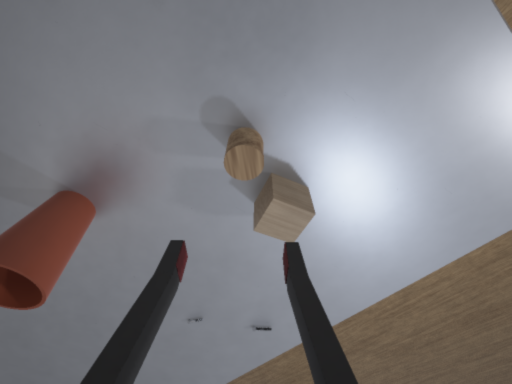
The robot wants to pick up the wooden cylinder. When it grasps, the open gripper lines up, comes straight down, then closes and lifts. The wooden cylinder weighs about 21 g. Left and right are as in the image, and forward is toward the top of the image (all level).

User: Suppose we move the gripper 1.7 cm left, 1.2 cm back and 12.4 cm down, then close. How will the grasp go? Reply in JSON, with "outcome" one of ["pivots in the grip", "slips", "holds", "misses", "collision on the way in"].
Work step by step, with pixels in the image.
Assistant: Open fingertips: (199, 158) and (254, 159)
Their height above the table: 1.3 cm
Way in: a finger hits the wooden cylinder at (253, 178).
Answer: {"outcome": "collision on the way in"}

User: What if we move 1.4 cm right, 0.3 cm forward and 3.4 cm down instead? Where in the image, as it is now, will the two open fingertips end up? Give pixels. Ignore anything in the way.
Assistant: (220, 205) and (301, 206)

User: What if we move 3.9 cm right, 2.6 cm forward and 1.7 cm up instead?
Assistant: (259, 236) and (381, 238)

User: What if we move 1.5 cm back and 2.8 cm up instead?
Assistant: (178, 312) and (286, 314)

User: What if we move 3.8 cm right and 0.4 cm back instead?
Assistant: (257, 254) and (353, 255)
